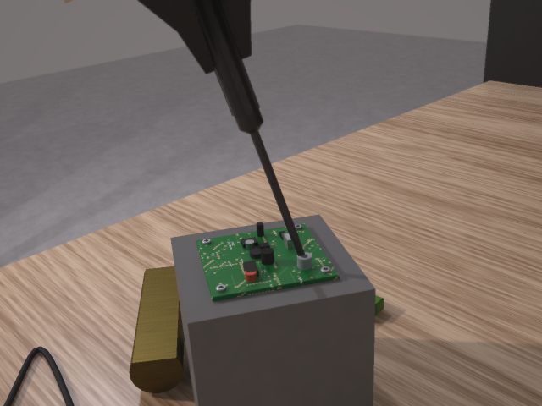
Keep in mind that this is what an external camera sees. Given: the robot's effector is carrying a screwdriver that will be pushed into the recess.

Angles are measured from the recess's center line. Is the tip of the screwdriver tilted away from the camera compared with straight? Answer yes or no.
yes

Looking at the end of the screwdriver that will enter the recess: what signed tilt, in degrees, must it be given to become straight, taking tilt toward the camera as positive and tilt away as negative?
5°

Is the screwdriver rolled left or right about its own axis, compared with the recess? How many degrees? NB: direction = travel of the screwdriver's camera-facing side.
Can't tell exactly from this view: probably between 33° left and 23° right. I'd look again from closer, or from another side.

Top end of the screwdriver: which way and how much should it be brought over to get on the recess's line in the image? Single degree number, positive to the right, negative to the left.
16°

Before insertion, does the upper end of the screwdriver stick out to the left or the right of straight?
left

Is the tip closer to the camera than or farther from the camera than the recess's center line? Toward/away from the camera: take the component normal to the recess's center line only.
Closer
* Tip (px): x=301, y=254
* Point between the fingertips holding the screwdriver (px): x=225, y=59
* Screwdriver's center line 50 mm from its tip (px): x=269, y=171
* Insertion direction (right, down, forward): [0.05, 0.91, 0.41]
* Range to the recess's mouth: 31.6 cm
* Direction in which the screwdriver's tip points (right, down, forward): [0.33, 0.83, 0.45]
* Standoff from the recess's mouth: 2 mm
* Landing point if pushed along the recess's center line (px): x=301, y=258
